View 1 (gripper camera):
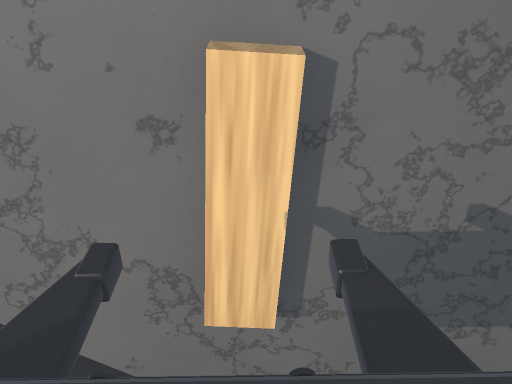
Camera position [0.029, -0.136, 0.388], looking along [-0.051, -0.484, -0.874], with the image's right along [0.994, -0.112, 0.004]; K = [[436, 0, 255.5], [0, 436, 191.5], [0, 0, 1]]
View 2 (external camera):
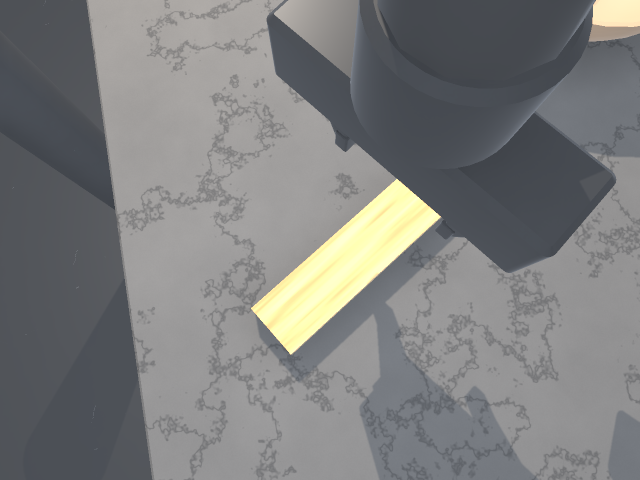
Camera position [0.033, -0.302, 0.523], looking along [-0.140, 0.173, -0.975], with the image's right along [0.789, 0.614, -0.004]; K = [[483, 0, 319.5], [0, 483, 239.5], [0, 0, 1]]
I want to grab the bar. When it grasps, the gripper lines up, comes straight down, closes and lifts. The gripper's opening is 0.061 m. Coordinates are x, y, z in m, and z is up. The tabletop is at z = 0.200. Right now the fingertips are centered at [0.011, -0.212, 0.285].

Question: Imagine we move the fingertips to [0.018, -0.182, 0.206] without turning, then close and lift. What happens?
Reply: It's held firmly, and lifts cleanly.

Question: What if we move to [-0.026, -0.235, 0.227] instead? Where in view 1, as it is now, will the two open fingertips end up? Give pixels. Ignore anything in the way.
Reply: [86, 224] and [224, 221]

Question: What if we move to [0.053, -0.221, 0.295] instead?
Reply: [265, 289] and [486, 285]
